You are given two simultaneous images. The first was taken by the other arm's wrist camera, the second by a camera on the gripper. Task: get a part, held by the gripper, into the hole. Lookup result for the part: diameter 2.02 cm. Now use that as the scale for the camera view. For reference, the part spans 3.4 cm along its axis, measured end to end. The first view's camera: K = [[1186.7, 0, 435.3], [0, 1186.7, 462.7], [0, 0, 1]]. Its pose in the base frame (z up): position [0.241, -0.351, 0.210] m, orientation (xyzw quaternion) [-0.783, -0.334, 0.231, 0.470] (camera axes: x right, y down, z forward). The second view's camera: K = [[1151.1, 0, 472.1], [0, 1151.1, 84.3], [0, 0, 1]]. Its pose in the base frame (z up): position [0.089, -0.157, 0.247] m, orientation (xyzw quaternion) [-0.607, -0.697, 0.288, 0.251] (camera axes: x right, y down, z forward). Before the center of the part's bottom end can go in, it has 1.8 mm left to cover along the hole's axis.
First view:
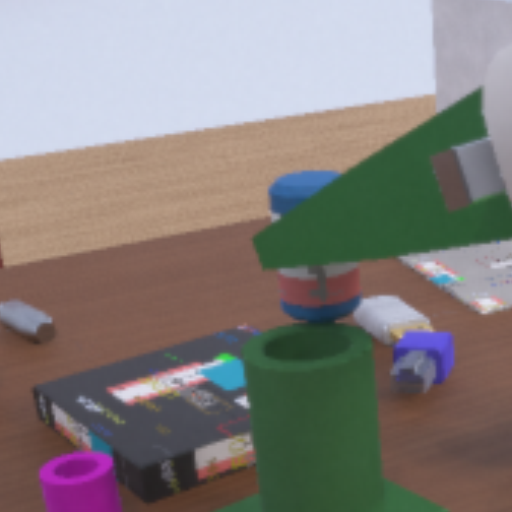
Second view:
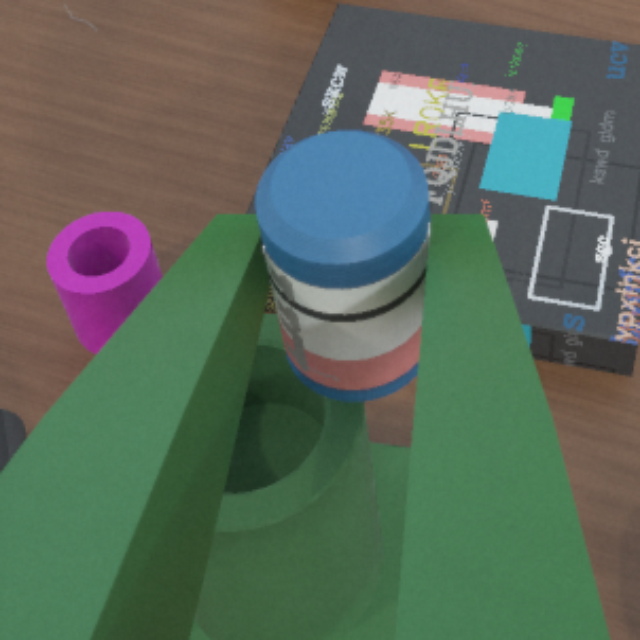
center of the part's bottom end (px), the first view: (322,311)
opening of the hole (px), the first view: (306,343)
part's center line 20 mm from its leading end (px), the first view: (314,234)
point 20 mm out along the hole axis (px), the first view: (298,263)
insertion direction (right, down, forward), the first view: [0.05, 0.89, 0.45]
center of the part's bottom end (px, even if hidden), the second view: (360,342)
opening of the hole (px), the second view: (243,412)
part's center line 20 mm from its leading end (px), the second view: (349,254)
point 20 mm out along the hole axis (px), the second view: (220,328)
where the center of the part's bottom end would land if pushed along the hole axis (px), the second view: (361,349)
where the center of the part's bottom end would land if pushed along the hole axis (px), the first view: (322,318)
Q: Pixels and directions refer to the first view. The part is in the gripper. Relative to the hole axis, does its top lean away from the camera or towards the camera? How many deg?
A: 0 deg
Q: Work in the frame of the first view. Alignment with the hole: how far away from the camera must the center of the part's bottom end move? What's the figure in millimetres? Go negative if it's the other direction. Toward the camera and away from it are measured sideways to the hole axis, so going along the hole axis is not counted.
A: -17
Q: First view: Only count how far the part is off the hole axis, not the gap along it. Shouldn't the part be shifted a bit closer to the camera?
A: Yes
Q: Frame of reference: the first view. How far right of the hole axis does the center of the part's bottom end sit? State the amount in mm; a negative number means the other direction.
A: 4
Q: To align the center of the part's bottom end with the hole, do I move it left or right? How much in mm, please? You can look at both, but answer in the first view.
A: 4 mm left
